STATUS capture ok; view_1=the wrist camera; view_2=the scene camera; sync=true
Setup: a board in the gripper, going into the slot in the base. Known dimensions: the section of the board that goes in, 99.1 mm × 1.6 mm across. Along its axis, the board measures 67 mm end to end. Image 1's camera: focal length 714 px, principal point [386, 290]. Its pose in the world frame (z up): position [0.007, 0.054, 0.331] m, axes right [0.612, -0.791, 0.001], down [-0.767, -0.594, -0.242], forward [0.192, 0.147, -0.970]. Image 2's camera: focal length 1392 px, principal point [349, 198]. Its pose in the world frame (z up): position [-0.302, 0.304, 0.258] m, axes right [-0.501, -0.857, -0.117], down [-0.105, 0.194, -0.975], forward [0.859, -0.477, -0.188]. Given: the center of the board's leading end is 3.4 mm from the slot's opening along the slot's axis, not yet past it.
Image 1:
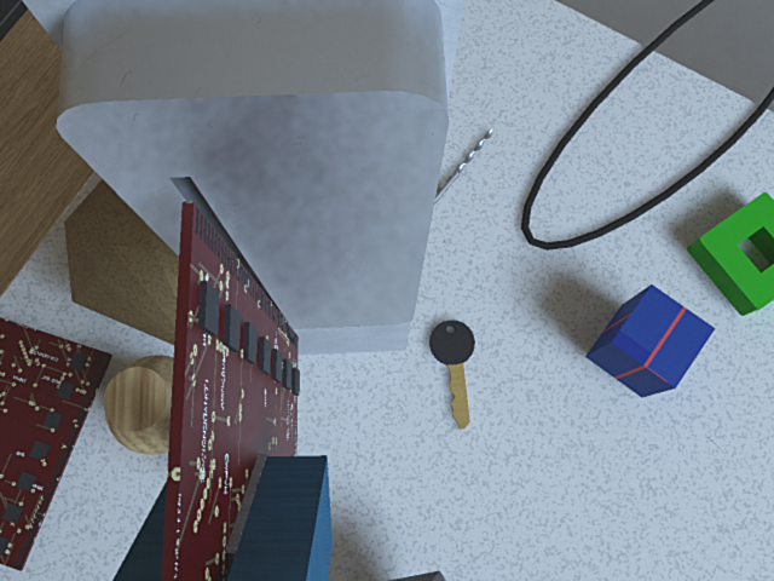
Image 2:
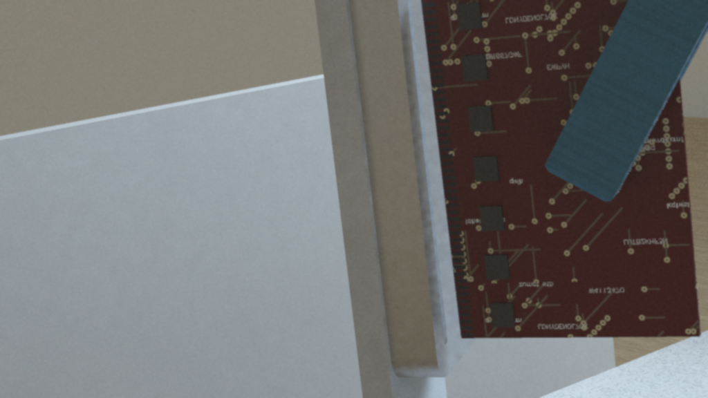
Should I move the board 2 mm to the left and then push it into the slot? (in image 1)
Yes. It's already straight, so go ahead.
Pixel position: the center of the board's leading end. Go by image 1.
[259, 290]
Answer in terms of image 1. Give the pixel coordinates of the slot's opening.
[248, 274]
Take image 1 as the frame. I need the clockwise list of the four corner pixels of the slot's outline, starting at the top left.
[171, 181], [193, 180], [287, 322], [277, 322]
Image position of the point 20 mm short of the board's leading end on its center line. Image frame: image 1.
[257, 390]
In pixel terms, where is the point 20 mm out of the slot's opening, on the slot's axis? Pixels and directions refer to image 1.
[248, 372]
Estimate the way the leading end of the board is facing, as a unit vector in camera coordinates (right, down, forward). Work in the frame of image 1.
[-0.02, -0.97, 0.25]
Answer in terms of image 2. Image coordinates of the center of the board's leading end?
[441, 168]
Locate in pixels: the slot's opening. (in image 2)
[427, 170]
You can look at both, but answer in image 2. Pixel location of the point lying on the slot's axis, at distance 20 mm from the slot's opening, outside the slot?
[497, 166]
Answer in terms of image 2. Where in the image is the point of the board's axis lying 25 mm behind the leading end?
[529, 163]
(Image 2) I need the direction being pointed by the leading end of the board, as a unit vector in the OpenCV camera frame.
[-0.93, 0.04, 0.37]
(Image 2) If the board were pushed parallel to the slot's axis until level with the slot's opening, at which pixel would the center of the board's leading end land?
[429, 169]
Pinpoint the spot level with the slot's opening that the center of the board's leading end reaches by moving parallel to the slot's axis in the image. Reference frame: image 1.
[259, 274]
